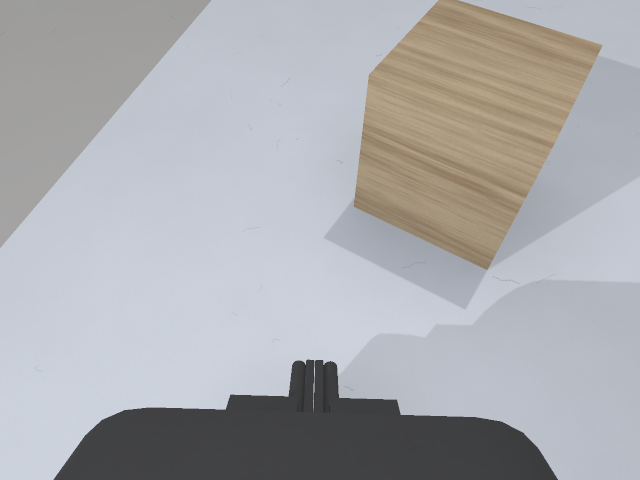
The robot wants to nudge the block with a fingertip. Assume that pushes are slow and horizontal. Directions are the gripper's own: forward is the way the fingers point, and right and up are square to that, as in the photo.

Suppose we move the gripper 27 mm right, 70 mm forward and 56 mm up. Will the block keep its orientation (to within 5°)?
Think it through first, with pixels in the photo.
The push goes from (313, 391) to (395, 152).
In the photo, it goes mostly up.
The center of mass is at (465, 134). Projected to the push's height, it's at (451, 175).
The push's line passes left of the center of mass.
Pushing up, left of the center of mass, turns it clockwise.
Answer: No.
